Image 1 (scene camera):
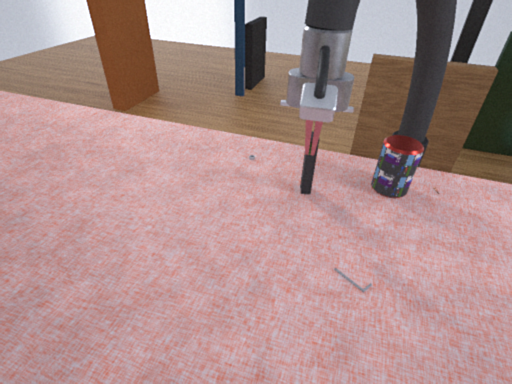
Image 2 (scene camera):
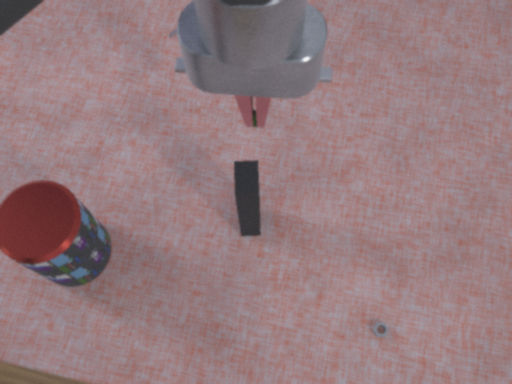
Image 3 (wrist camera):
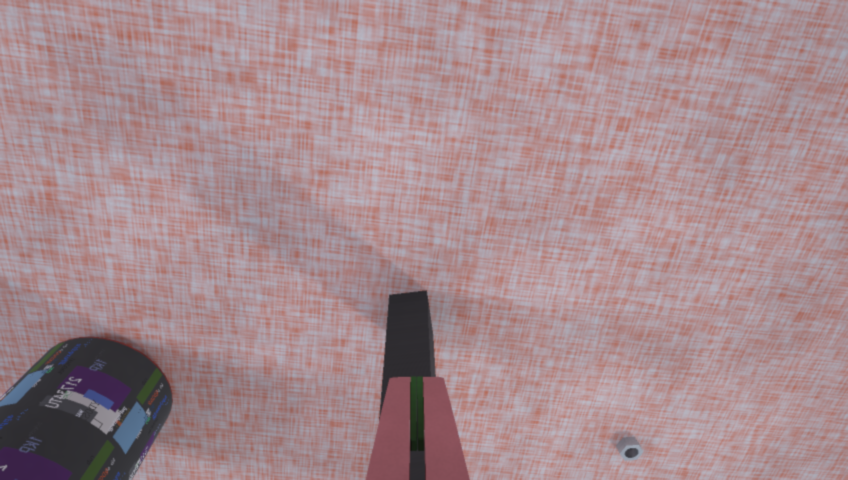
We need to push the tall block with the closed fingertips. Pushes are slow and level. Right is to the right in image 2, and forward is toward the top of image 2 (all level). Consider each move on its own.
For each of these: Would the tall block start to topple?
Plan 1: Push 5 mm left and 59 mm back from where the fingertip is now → Yes
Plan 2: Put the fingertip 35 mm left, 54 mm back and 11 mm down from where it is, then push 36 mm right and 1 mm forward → Yes
